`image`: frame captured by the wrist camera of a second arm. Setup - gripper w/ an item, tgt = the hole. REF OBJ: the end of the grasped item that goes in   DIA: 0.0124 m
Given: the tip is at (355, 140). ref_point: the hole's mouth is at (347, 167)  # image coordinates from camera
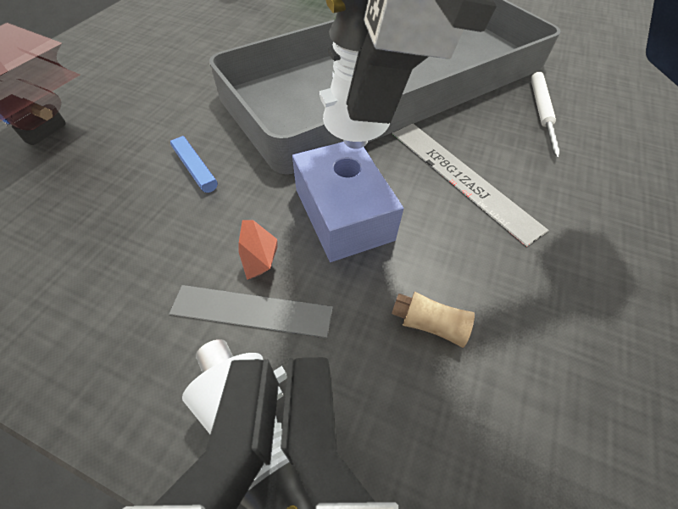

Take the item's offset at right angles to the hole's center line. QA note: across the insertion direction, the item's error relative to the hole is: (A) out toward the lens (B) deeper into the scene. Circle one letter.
B

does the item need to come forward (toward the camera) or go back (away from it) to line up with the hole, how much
forward, 6.7 mm

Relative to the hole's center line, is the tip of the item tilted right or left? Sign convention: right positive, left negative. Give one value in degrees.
1

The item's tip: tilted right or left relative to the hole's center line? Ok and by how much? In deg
1° right

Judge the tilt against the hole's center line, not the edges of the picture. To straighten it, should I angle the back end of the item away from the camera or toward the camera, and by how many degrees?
Away from the camera, 4 degrees

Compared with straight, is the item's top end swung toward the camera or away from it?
The top end is swung toward the camera.
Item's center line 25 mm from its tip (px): (357, 96)
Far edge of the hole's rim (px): (347, 157)
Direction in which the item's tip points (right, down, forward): [0.00, 0.49, 0.87]
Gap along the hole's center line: 11.6 mm
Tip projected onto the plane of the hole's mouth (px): (354, 158)
